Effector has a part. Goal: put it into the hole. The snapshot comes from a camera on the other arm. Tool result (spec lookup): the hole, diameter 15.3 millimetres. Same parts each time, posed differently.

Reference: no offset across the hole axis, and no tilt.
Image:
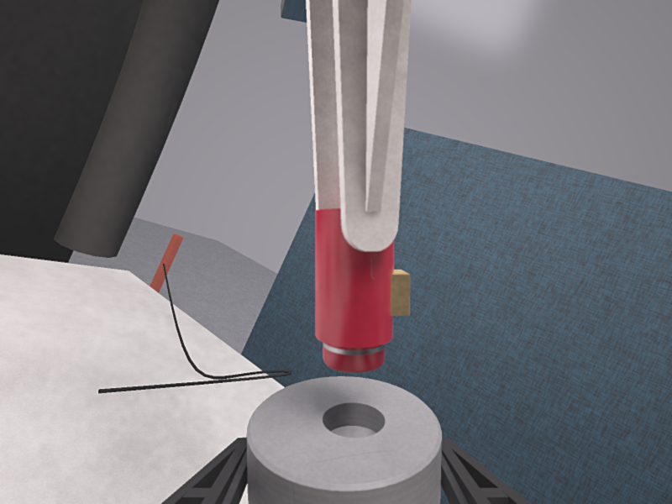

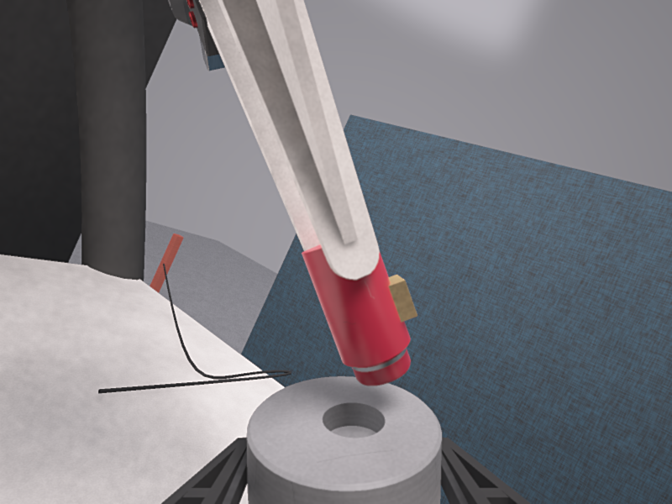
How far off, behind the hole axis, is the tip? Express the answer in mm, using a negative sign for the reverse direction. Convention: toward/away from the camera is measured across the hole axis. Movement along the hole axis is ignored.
7
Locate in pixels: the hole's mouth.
(353, 418)
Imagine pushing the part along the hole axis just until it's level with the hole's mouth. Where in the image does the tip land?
(383, 406)
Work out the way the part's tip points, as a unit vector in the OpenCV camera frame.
[0.34, 0.94, 0.09]
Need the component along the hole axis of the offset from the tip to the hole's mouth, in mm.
10 mm

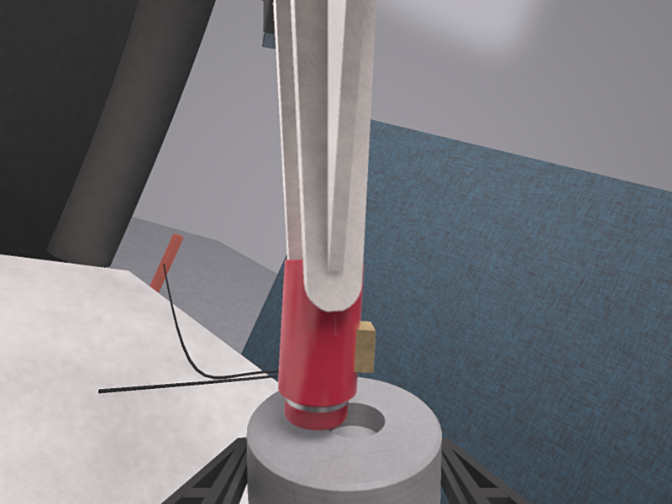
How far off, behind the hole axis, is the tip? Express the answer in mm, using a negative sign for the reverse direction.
-3
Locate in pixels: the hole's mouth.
(353, 418)
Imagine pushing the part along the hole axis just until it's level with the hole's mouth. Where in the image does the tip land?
(316, 425)
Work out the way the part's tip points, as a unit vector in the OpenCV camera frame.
[-0.06, 1.00, 0.01]
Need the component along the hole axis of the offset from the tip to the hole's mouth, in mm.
3 mm

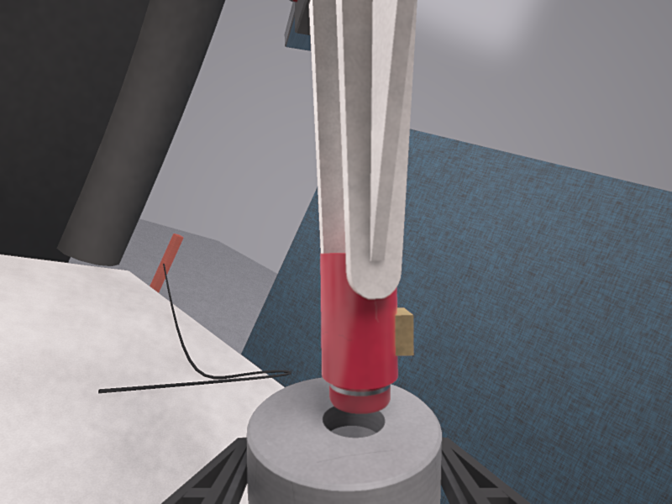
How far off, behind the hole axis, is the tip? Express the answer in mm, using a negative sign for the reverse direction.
1
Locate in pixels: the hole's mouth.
(353, 418)
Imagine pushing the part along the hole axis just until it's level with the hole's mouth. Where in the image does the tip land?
(359, 417)
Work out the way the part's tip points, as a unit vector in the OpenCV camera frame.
[0.01, 1.00, 0.01]
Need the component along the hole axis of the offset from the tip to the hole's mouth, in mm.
4 mm

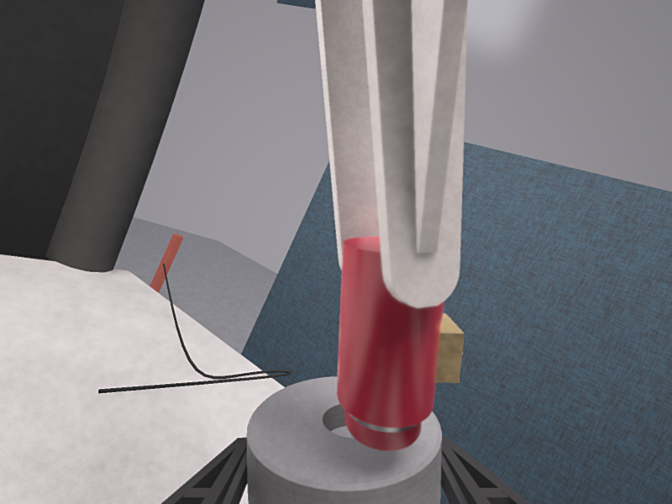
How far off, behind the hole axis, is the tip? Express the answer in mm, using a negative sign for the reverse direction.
-15
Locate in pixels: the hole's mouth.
(353, 418)
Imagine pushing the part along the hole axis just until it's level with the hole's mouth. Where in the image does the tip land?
(381, 461)
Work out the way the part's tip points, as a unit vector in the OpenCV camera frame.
[-0.04, 0.98, 0.19]
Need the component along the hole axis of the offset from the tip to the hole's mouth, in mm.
8 mm

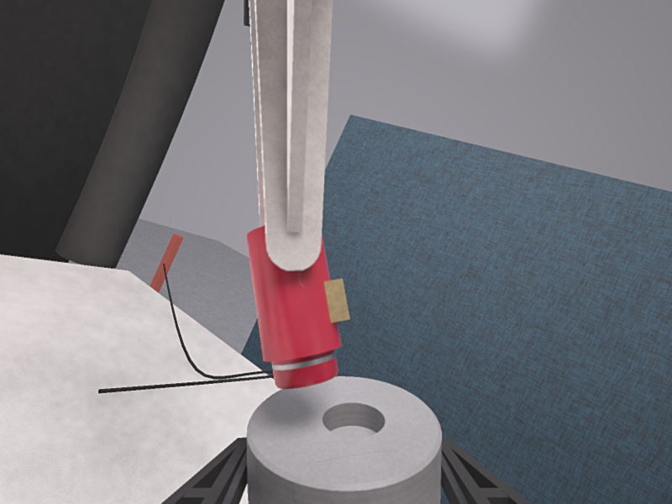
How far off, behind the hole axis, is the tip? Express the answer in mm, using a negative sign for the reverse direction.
-3
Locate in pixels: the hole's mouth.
(353, 418)
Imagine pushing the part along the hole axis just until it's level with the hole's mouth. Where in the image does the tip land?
(307, 425)
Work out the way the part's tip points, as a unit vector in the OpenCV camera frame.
[0.18, 0.97, -0.16]
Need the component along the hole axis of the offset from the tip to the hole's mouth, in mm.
11 mm

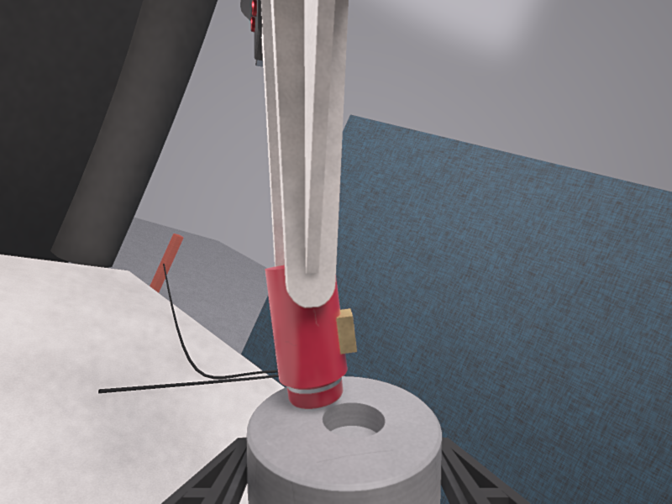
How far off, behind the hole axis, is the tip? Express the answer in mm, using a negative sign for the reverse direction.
9
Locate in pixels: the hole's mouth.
(353, 418)
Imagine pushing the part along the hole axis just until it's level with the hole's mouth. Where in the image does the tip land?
(316, 399)
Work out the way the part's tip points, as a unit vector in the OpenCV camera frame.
[0.12, 0.99, 0.03]
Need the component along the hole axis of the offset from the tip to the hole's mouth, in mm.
1 mm
